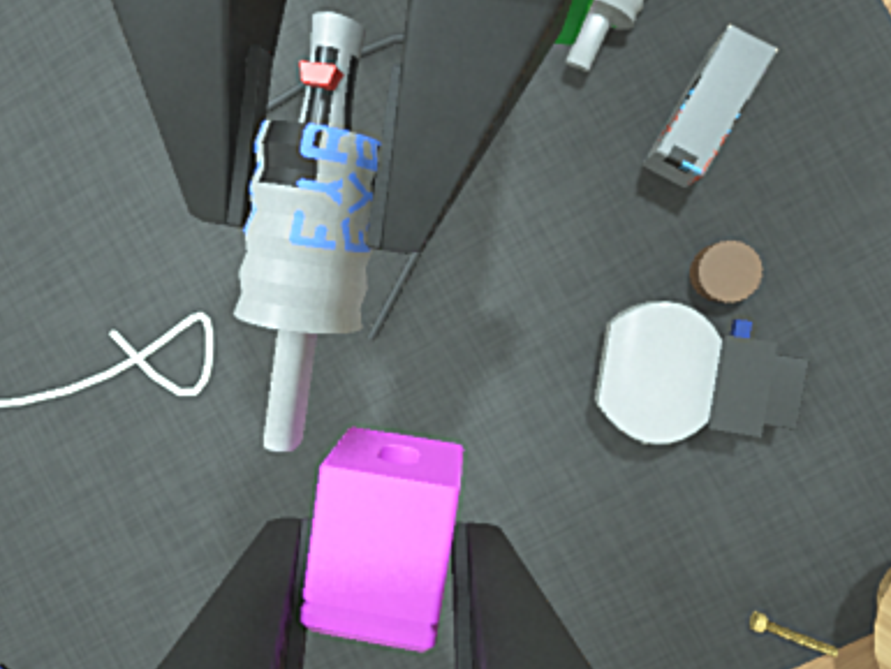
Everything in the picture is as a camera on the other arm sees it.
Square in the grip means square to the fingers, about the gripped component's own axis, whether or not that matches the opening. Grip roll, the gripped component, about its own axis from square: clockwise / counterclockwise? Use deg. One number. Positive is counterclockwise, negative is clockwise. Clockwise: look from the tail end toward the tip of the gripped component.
-2
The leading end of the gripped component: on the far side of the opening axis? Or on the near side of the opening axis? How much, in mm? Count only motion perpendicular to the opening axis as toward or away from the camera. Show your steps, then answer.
Tip at (283, 443), opening at (398, 454)
Gap along the axis ≈ 0.2 mm
Pushed straight in, it lands at (282, 444)
Its miss has a component of 4.8 px to the near side
Scale that way ≈ 2.03 px/mm
Offset = 4.8 / 2.03 = 2.4 mm
Answer: 2.4 mm to the near side
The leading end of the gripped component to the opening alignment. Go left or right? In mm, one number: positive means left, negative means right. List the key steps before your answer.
Tip at (283, 443), opening at (398, 454)
Gap along the axis ≈ 0.2 mm
Pushed straight in, it lands at (282, 444)
Its miss has a component of 116.1 px left
Scale that way ≈ 6.95 px/mm
Offset = 116.1 / 6.95 = 16.7 mm
Answer: -16.7
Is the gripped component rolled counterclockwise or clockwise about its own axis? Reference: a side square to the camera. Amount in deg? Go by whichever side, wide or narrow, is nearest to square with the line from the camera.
15° clockwise
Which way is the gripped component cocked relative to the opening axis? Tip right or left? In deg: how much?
1° left
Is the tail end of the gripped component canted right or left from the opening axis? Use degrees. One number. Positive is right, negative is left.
+1
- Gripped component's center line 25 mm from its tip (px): (306, 268)
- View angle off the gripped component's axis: 72°
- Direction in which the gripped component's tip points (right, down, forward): [-0.15, 0.98, 0.13]
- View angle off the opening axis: 74°
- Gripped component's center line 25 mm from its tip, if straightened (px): (305, 268)
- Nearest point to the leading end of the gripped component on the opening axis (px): (398, 452)
